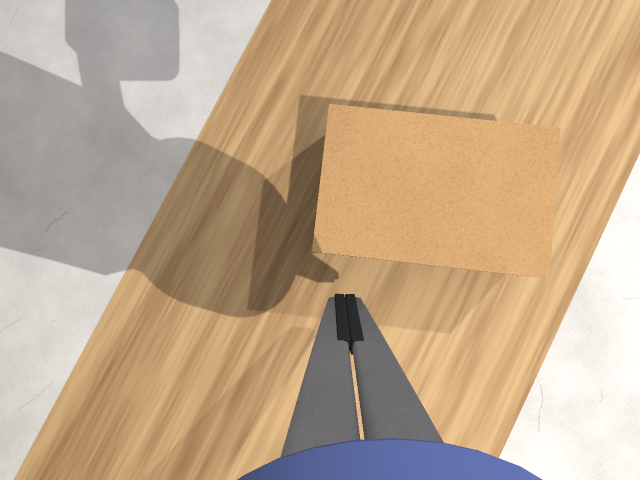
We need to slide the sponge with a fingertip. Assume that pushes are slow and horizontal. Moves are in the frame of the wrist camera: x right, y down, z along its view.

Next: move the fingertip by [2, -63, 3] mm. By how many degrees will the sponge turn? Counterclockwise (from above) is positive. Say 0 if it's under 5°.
-31

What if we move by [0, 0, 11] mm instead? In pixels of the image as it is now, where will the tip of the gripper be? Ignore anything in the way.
[342, 295]

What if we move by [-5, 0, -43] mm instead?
[341, 327]
